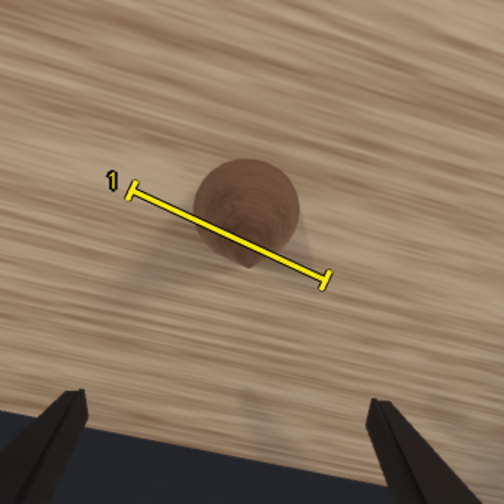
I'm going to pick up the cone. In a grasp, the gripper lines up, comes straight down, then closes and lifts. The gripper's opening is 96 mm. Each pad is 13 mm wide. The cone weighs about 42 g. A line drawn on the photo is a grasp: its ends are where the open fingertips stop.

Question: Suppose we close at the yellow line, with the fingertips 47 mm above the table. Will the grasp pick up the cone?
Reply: Yes.
